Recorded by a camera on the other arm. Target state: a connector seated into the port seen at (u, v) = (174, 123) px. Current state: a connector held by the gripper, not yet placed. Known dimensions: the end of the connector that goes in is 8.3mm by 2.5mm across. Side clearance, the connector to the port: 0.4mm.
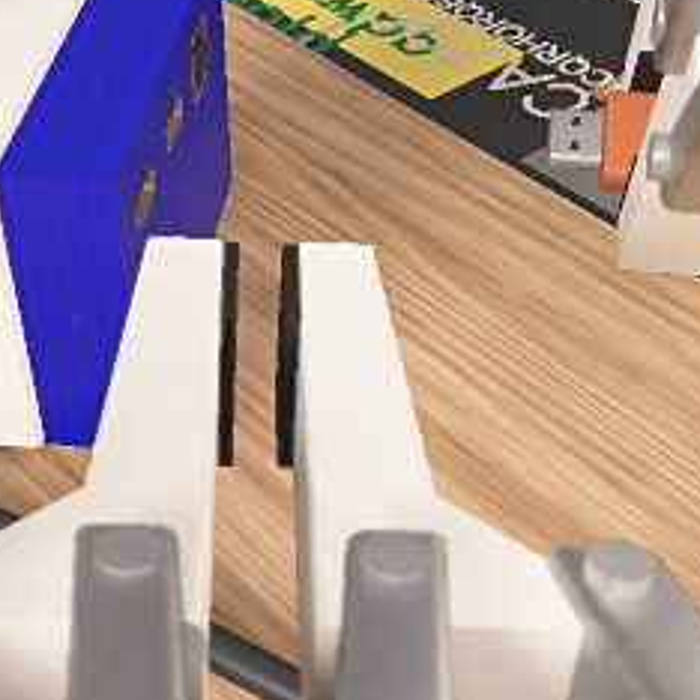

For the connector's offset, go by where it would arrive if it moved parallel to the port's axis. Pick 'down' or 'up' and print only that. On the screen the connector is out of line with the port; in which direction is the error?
up

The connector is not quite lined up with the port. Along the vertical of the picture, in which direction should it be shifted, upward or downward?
Downward

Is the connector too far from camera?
Yes

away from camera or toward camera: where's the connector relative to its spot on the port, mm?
away from camera, 7.4 mm
